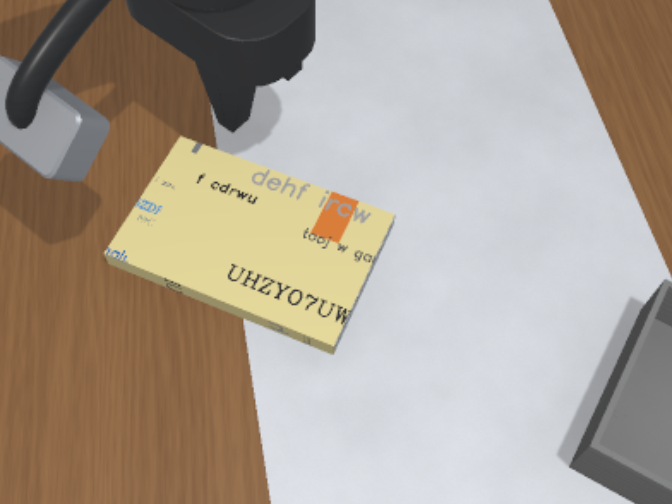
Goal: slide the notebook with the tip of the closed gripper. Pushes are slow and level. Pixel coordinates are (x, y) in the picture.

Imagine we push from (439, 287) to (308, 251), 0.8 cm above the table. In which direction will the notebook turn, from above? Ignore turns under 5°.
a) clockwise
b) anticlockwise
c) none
c

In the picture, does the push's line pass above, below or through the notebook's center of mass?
Through it

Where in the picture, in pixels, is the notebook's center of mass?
(252, 239)

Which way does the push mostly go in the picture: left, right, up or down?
left
